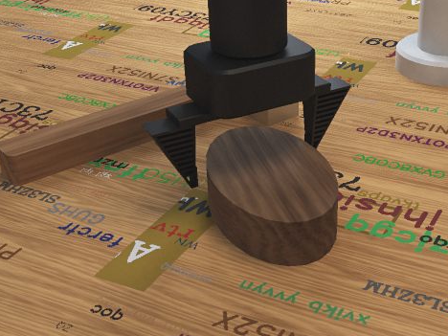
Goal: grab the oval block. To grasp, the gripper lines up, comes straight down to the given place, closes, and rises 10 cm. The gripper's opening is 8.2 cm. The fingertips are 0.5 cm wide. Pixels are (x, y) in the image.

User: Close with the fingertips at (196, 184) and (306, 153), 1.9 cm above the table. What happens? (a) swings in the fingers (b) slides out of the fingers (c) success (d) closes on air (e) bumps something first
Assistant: c
